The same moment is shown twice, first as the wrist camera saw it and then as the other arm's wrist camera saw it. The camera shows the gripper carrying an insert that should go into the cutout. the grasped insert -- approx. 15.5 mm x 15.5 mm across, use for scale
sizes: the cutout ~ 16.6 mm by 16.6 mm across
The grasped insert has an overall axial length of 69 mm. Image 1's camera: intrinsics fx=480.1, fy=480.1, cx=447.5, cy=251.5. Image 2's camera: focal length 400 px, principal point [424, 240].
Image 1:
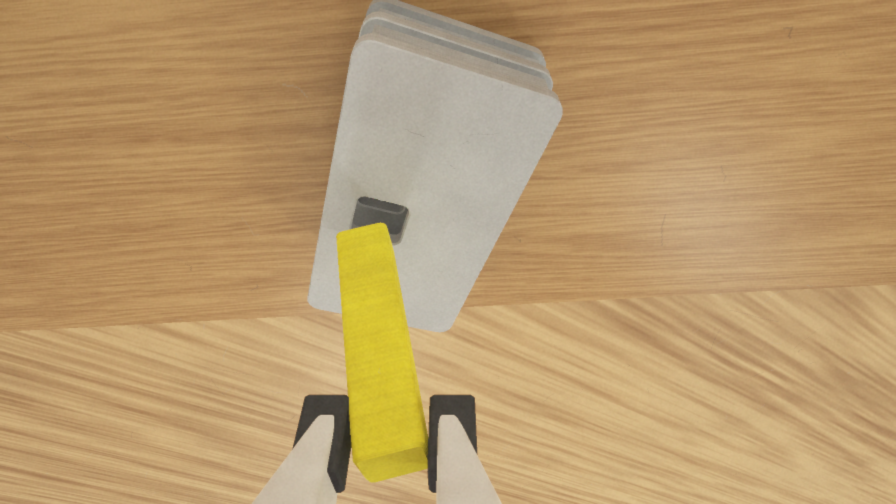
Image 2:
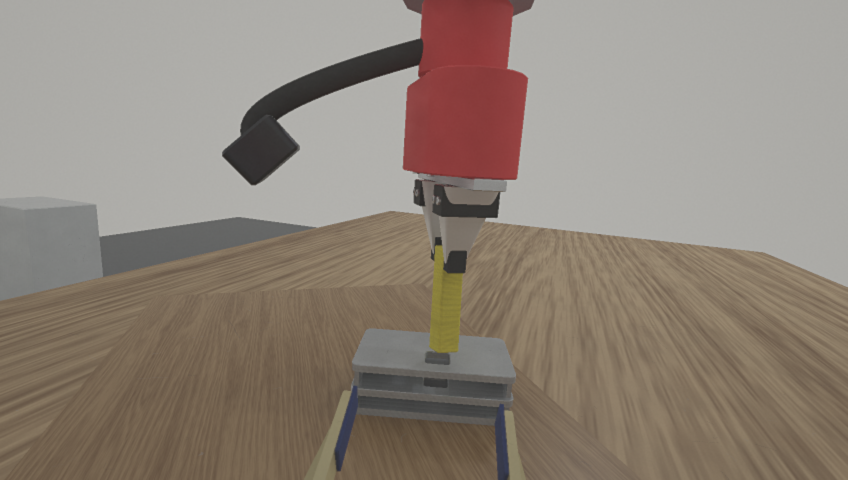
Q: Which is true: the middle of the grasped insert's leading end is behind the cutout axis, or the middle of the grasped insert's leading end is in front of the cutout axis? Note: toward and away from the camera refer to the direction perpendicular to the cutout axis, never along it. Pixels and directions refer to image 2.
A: in front
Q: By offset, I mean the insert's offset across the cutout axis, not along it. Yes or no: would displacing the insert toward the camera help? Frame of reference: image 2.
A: No
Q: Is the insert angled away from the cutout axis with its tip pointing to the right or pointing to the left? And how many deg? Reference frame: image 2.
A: right, 1 deg
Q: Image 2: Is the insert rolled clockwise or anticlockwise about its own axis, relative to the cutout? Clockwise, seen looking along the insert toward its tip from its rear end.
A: anticlockwise
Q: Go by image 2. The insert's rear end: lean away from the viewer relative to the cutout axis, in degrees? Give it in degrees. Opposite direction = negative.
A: 12
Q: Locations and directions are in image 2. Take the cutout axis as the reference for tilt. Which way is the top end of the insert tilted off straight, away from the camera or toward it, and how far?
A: Away from the camera, 12 degrees
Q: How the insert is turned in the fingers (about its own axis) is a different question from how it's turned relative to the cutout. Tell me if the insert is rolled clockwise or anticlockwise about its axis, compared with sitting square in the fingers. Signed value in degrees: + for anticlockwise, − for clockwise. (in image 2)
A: 7
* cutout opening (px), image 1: [379, 221]
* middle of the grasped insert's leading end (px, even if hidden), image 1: [365, 242]
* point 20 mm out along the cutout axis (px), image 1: [372, 266]
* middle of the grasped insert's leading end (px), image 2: [443, 349]
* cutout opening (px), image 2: [437, 357]
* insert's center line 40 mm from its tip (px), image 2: [447, 289]
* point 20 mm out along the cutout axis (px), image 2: [439, 329]
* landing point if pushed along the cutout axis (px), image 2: [442, 360]
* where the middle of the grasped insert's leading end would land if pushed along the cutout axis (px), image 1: [368, 227]
